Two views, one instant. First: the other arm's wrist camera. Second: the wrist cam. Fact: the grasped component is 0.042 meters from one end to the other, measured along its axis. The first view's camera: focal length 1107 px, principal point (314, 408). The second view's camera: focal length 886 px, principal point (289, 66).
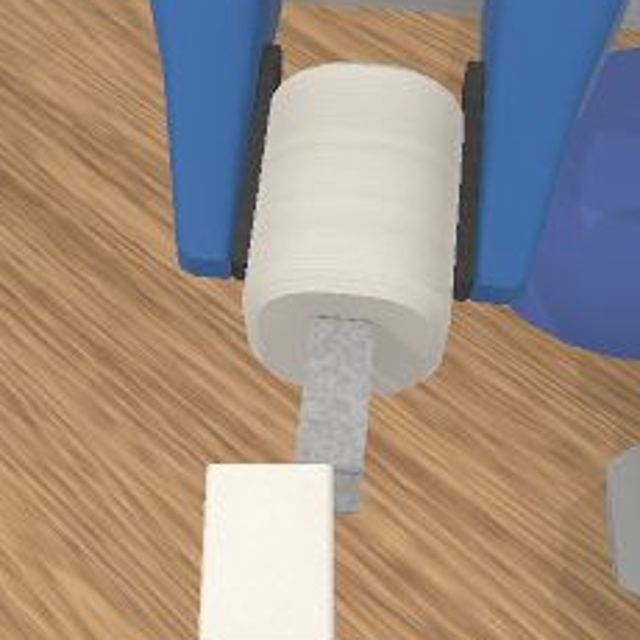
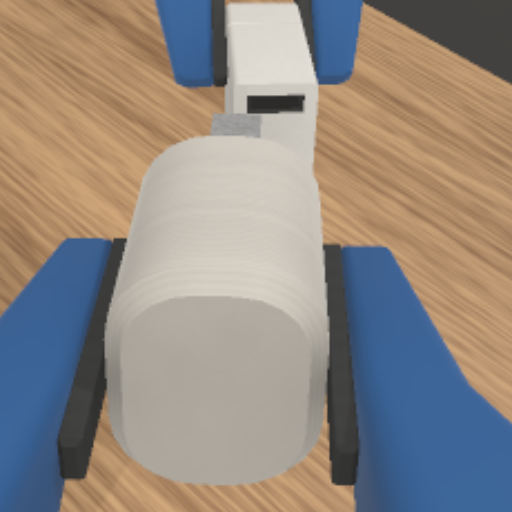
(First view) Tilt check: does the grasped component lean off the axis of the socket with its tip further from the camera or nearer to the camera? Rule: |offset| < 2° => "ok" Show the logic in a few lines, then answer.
Tip at (328, 491)
30 mm back along its center line: (356, 225)
If it were straight, that would be at (326, 239)
The difference has a component of 16.0 px nearer to the camera
At about 5.56 px/mm, that's 16.0 / 5.56 = 2.9 mm
Its tail end leans asin(2.9 / 30) = 6° that way, so its tip points further from the camera
Final answer: Further

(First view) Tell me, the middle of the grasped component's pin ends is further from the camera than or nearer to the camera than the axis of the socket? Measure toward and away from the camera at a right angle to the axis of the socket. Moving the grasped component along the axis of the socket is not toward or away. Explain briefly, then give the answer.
The first view: tip at (328, 491), socket at (273, 505)
The second view: tip at (236, 158), socket at (274, 142)
Let g be the gap along the axis, d the offset away from the first view's camera, and s the offset to the right in the first view
s ≈ 5.3 mm
In the first view it looks 1.4 mm out along the axis: 0.92 g - 0.38 d + 0.01 s = 1.4
In the second view it looks 1.2 mm out along the axis: 0.59 g + 0.79 d - 0.12 s = 1.2
Solving: g = 1.9 mm, d = 0.9 mm
Final answer: Further
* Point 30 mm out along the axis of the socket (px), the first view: (278, 247)
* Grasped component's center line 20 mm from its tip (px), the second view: (228, 249)
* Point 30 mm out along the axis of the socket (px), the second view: (300, 305)
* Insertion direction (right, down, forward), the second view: [-0.11, -0.52, 0.85]
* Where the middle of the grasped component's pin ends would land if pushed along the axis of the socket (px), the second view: (235, 150)
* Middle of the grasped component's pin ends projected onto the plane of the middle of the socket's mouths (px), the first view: (328, 509)

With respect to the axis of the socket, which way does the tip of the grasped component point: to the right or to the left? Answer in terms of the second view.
Right
